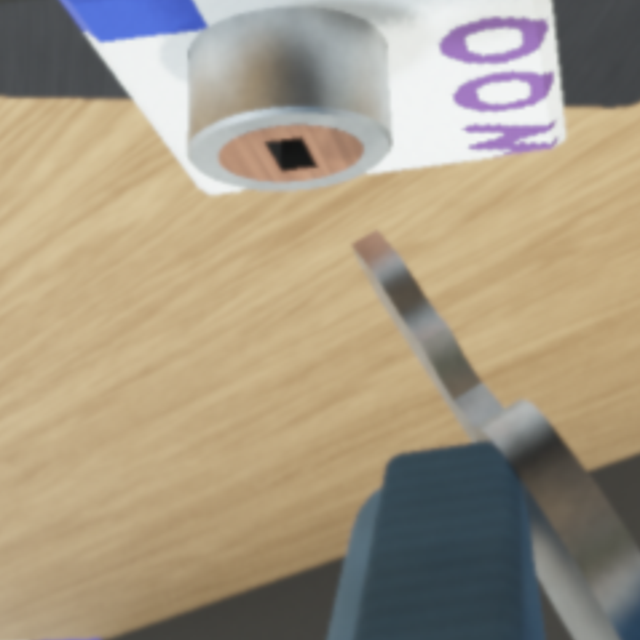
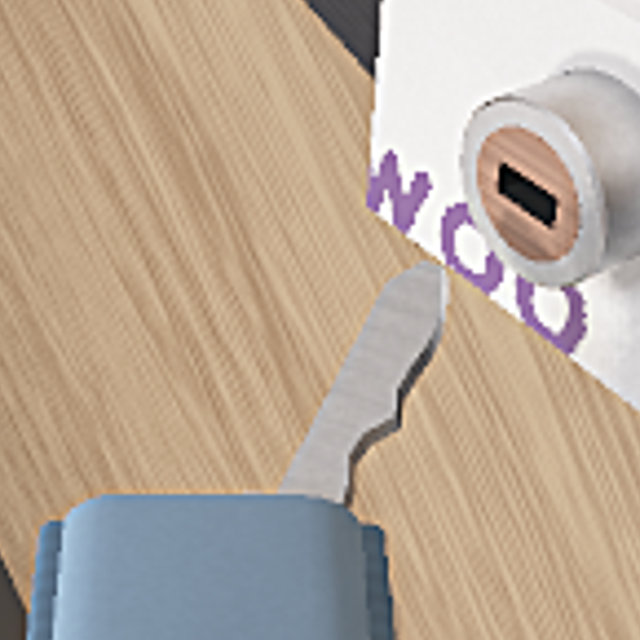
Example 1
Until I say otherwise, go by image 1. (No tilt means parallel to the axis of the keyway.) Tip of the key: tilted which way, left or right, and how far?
21° to the left
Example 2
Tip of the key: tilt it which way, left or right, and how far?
21° to the right
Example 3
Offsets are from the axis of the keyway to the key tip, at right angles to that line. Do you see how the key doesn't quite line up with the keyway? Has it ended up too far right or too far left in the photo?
It's ended up too far right.
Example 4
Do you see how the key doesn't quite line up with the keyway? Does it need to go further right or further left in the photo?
It needs to go further left.
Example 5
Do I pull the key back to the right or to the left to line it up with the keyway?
left
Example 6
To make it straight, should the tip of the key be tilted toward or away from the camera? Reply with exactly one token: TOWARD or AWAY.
TOWARD
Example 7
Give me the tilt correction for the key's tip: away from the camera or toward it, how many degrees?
Toward the camera, 28°
